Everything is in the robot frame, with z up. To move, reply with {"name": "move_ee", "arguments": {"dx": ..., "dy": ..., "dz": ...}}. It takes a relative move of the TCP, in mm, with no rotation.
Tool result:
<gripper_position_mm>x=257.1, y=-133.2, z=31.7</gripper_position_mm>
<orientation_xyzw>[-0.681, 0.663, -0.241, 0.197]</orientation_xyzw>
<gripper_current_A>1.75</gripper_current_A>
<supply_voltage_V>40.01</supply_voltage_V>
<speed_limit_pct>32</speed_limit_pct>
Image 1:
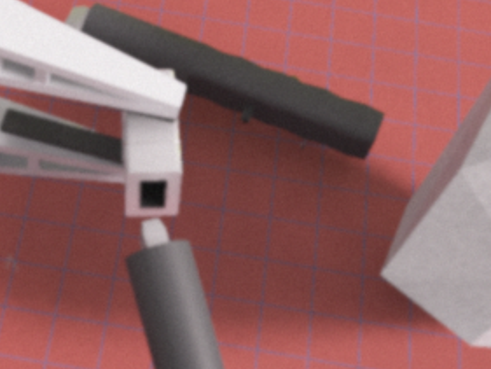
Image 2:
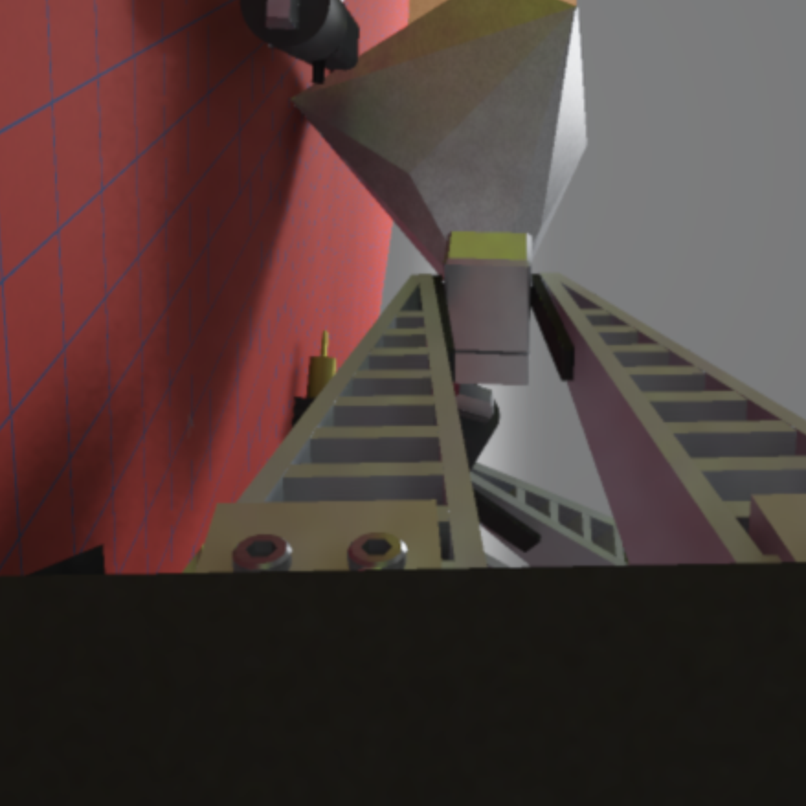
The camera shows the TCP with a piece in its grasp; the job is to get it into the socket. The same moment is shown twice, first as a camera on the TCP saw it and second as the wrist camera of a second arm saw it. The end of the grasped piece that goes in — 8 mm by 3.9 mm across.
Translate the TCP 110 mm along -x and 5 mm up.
{"name": "move_ee", "arguments": {"dx": -110.0, "dy": 0.0, "dz": 5.0}}
